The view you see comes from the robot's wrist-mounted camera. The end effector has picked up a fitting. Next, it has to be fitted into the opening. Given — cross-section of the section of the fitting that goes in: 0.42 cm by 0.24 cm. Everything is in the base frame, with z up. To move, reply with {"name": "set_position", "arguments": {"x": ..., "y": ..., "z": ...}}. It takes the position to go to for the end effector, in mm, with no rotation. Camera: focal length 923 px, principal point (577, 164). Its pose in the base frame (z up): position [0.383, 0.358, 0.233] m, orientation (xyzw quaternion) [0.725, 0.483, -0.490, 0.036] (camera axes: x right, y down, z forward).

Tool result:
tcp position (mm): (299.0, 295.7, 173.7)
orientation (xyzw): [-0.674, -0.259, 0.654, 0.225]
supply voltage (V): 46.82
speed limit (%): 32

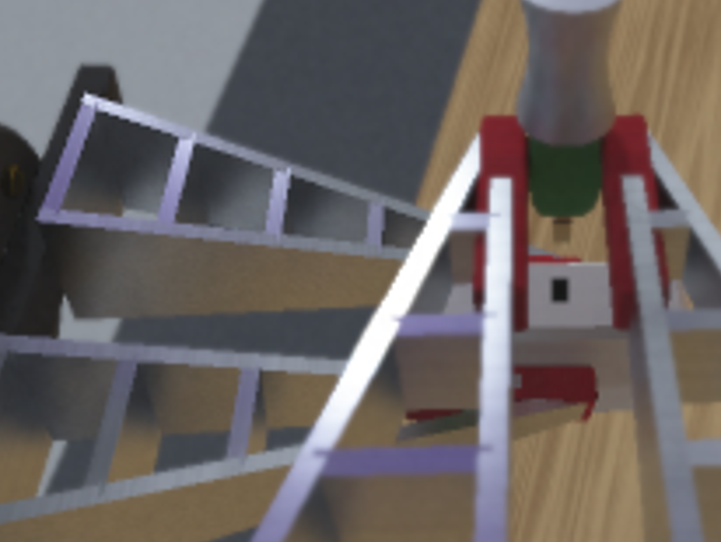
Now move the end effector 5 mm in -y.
{"name": "set_position", "arguments": {"x": 299.0, "y": 290.7, "z": 173.7}}
